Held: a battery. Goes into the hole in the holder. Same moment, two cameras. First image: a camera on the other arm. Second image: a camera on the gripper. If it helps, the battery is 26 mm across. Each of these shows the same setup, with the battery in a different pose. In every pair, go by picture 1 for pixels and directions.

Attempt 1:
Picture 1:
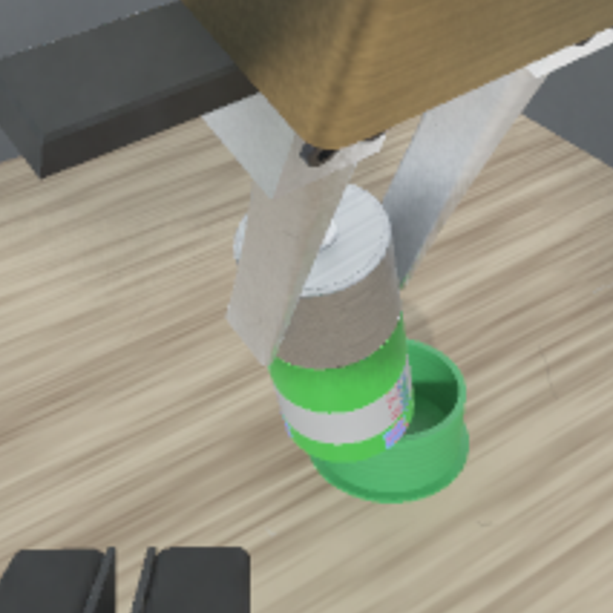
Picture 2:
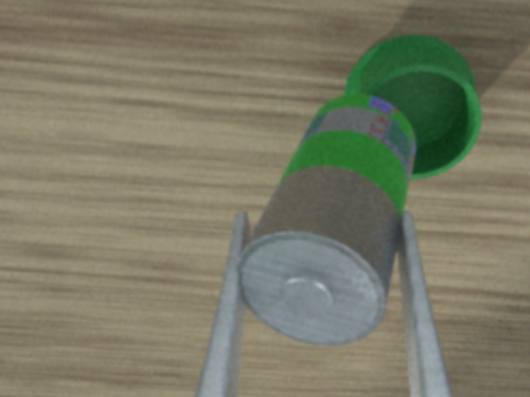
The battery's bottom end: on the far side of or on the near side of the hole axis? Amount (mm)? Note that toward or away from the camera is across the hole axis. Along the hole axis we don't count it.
Near side, 11.3 mm
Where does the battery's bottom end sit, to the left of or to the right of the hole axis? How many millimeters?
Left, 8.4 mm
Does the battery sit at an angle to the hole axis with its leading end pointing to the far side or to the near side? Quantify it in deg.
Far side, 11°
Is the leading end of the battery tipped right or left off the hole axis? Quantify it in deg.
Right, 8°
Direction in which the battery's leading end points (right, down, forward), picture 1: [0.13, 0.64, 0.76]

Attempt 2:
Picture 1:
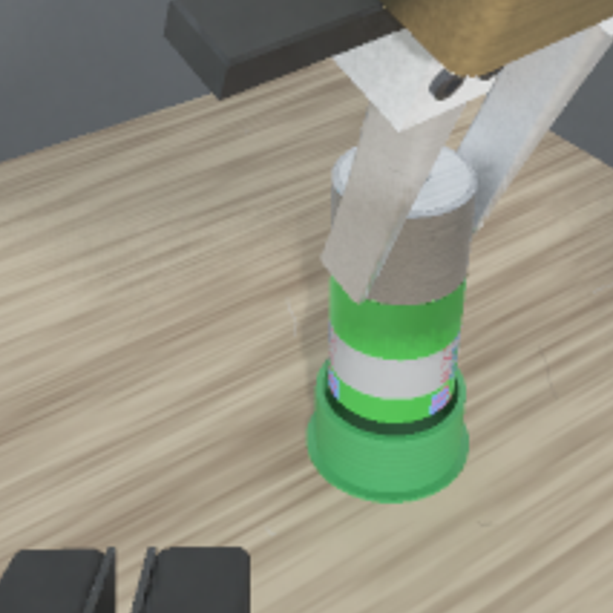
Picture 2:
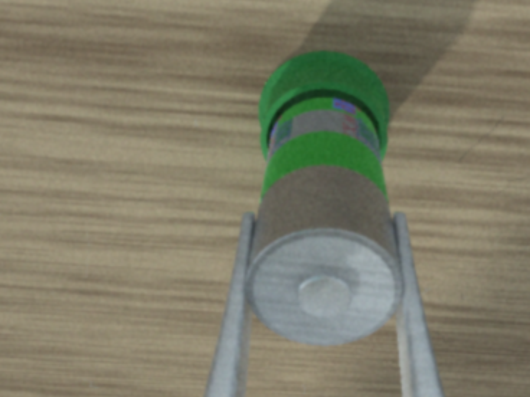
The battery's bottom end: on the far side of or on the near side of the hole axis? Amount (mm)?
0.0 mm
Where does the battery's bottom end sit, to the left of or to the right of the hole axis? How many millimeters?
0.0 mm
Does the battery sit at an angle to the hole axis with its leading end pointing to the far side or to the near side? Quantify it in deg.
0°
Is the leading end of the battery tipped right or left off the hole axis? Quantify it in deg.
0°
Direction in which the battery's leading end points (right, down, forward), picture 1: [-0.01, 0.78, 0.63]
